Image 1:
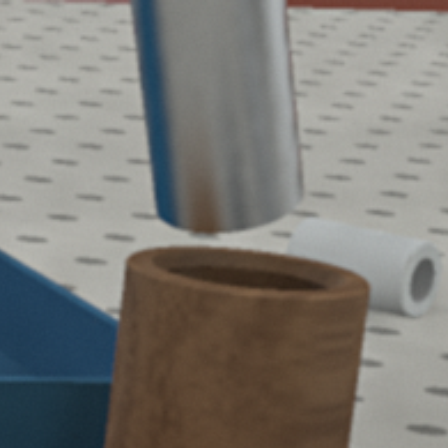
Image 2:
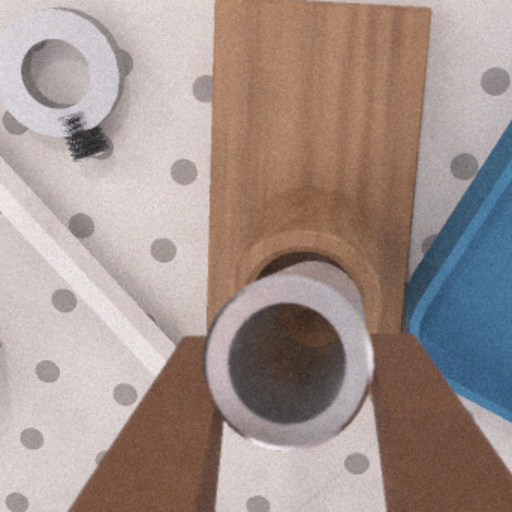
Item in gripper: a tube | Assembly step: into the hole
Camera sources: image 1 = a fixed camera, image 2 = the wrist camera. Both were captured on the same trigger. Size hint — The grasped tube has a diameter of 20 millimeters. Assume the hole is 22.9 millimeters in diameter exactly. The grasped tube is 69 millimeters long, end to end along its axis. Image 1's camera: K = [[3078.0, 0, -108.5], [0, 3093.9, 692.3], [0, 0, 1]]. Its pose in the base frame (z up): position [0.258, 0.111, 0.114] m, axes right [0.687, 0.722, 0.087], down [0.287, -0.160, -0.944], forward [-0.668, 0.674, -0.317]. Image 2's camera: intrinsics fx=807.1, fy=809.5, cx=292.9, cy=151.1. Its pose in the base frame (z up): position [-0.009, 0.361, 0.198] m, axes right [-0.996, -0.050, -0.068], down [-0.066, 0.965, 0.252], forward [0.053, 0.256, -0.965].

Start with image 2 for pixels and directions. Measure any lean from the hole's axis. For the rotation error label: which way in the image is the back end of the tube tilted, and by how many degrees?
Left, 2°
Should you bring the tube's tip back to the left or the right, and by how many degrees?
The left, 2°
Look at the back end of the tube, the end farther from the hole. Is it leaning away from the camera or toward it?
Toward it
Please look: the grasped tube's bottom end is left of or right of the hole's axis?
Right
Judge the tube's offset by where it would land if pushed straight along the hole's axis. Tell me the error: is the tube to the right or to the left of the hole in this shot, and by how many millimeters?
To the right, 2.0 millimeters
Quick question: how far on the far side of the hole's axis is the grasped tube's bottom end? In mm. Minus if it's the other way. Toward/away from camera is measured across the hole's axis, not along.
-3.2
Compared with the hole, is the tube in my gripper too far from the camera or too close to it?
It's too close to the camera.
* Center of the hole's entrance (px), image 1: [248, 270]
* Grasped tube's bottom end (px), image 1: [229, 199]
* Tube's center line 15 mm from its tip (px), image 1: [218, 95]
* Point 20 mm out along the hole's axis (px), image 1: [266, 121]
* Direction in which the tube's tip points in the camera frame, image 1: [0.16, 0.82, 0.55]
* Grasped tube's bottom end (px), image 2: [312, 311]
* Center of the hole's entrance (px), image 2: [303, 304]
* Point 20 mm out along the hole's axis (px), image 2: [297, 350]
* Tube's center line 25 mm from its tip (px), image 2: [306, 324]
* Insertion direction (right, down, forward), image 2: [0.07, -0.25, 0.97]
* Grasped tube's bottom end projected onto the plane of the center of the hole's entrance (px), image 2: [314, 292]
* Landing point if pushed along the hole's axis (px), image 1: [221, 268]
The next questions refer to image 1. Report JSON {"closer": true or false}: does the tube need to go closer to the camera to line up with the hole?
{"closer": false}
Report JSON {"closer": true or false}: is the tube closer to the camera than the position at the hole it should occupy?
{"closer": true}
